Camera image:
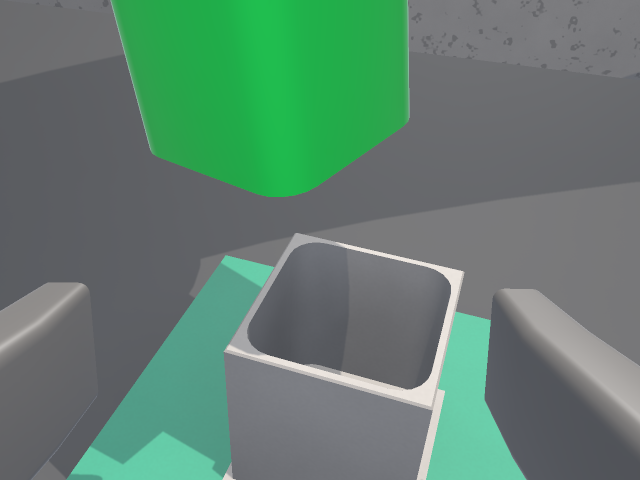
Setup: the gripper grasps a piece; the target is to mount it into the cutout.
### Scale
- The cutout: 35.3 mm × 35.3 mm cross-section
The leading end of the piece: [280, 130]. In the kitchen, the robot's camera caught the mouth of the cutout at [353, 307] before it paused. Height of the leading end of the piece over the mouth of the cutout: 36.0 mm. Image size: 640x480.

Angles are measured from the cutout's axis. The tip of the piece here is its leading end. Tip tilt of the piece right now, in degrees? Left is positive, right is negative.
-8°
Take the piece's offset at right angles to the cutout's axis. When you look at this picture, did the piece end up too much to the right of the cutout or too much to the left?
left
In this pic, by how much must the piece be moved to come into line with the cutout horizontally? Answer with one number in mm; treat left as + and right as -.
-15.2 mm
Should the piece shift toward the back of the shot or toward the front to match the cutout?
Toward the front
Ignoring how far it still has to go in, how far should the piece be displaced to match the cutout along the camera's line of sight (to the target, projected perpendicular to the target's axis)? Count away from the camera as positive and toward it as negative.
-4.5 mm
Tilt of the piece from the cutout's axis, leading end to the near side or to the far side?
Near side
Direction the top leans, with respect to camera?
Away from the camera.
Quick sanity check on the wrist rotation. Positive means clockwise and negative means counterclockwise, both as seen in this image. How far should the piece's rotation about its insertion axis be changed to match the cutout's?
-21°
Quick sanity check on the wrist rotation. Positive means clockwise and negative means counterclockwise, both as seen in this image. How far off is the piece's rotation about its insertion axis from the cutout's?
21°
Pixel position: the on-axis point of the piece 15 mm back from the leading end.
[268, 43]
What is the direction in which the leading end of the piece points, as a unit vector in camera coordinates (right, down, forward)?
[0.09, 0.82, 0.57]
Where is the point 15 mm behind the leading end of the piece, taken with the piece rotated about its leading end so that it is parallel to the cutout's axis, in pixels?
[280, 44]
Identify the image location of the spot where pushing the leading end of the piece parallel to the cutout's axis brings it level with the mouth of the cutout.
[279, 288]
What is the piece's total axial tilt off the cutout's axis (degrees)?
8 deg
